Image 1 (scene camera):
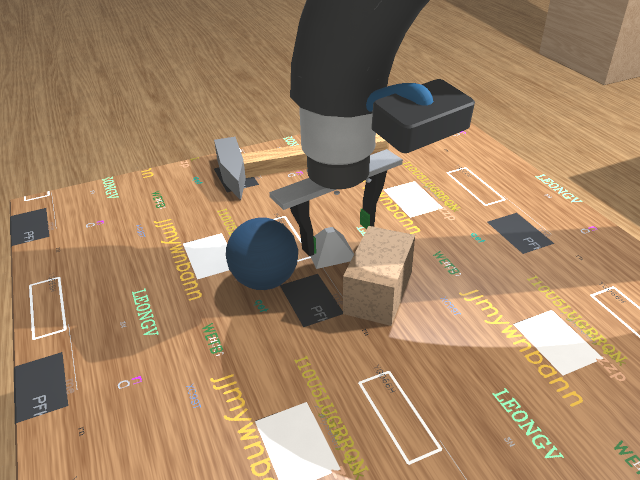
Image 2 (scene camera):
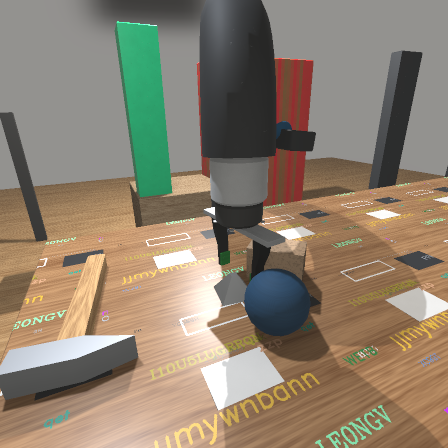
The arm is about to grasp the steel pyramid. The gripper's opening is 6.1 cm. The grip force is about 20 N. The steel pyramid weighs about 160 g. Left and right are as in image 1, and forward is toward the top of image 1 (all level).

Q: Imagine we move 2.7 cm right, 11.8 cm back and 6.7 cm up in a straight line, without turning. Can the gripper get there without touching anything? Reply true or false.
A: false
